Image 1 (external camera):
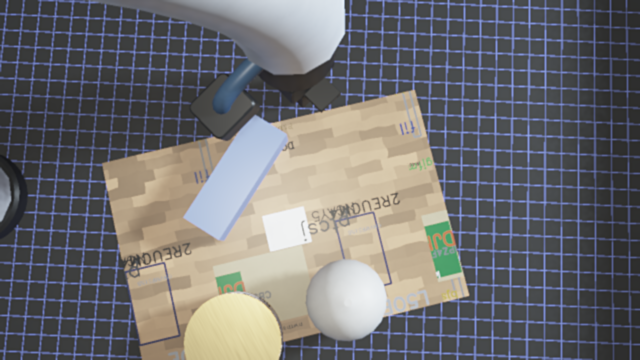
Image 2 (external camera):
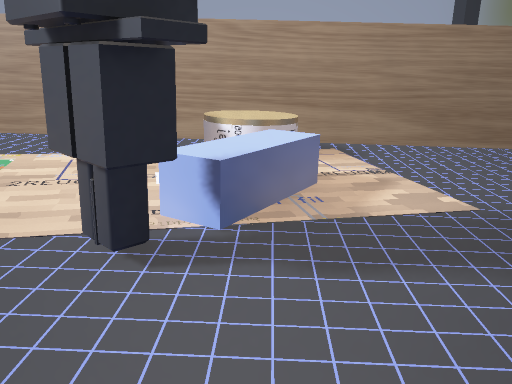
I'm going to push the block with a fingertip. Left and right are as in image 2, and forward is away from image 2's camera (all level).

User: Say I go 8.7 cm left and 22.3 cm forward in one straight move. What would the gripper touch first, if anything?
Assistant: The ball
